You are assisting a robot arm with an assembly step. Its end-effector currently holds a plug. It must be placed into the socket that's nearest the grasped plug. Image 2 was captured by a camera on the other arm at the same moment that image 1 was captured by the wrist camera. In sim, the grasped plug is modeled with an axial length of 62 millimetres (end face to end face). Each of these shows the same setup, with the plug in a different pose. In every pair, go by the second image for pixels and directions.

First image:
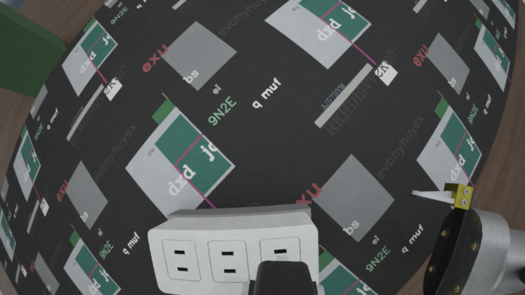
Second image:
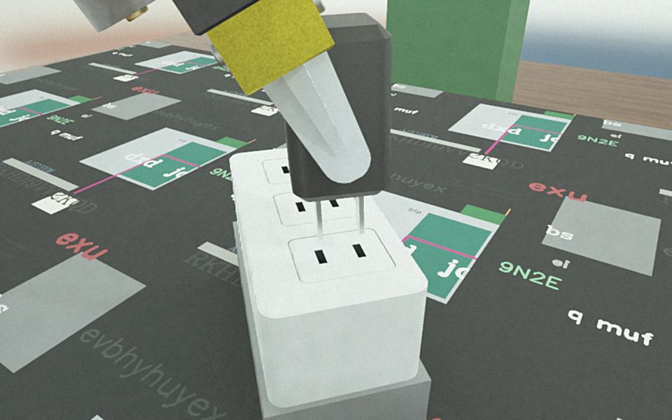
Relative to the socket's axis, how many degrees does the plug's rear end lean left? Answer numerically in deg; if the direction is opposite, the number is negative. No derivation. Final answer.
2
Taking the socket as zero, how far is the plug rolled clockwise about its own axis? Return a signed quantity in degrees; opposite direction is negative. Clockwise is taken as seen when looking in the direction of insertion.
7
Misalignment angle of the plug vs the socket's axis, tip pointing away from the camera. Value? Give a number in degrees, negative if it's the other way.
0

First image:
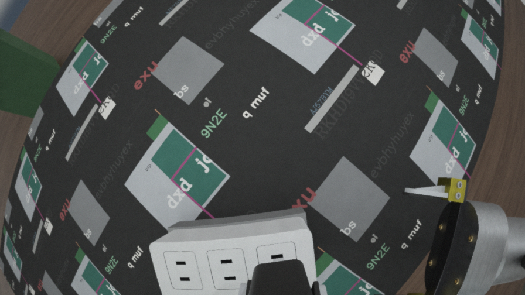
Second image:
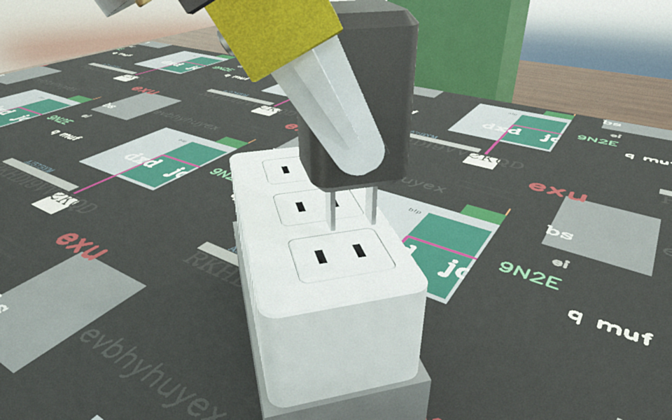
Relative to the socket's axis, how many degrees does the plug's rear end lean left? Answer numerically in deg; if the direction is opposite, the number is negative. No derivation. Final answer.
0
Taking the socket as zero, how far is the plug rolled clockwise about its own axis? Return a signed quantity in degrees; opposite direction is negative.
0
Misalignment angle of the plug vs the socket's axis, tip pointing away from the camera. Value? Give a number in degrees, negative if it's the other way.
0

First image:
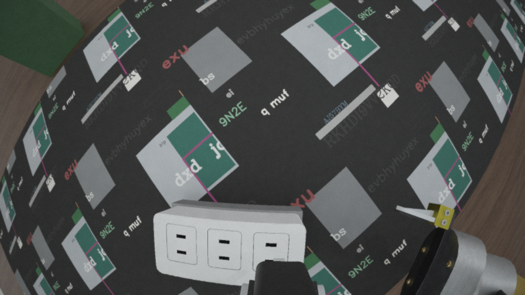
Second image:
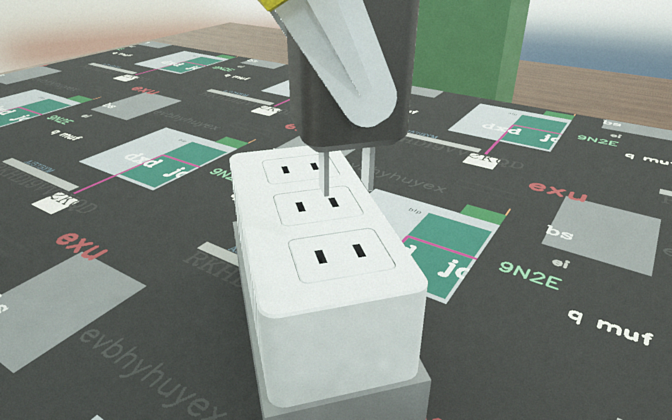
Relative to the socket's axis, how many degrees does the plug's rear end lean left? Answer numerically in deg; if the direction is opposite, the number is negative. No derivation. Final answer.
-1
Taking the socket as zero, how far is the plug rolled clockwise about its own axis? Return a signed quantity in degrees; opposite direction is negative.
0
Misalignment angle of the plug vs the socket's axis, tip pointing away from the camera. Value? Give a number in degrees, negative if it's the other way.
2

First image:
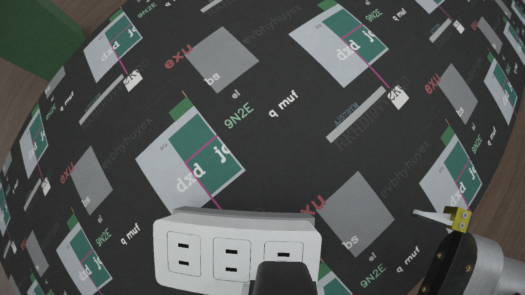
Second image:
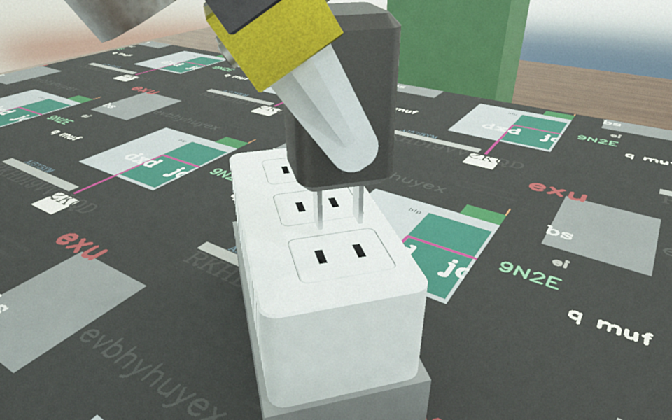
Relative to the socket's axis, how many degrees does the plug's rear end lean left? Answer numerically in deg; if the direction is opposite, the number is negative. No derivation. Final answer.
0
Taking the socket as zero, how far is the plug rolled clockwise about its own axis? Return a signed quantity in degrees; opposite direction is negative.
0
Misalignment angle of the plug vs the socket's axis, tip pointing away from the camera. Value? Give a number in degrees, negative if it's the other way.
0

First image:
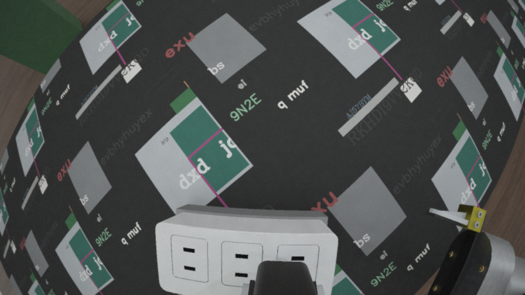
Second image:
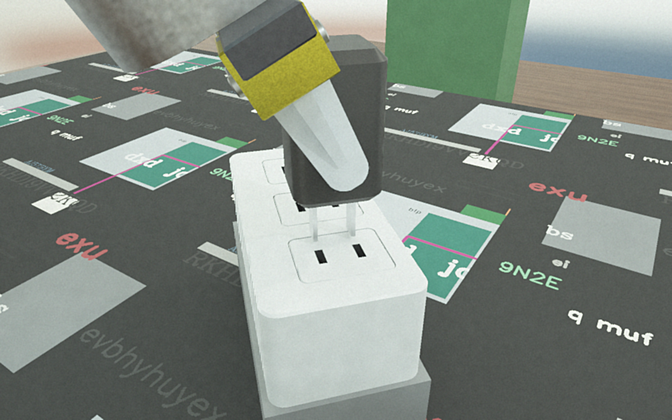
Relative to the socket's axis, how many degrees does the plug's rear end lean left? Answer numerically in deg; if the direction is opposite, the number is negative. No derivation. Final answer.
0
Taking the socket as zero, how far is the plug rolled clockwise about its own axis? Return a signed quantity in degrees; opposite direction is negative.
1
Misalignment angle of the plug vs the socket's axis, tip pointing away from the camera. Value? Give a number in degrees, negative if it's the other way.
0
